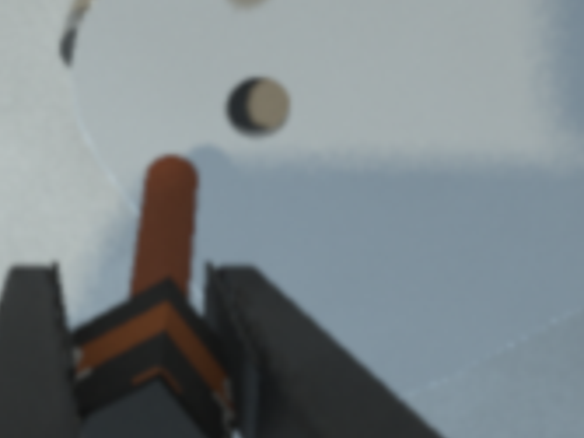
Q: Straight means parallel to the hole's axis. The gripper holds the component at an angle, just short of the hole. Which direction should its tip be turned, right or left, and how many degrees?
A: Left, 3 degrees

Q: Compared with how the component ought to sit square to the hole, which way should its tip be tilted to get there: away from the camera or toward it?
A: Away from the camera

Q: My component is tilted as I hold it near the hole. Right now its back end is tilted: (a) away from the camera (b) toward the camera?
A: a

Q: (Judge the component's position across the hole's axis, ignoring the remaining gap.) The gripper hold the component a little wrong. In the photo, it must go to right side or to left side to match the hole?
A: Right side

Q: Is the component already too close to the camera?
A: No

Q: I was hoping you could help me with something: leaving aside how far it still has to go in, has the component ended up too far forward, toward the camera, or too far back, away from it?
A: back

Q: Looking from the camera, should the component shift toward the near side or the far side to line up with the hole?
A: Near side
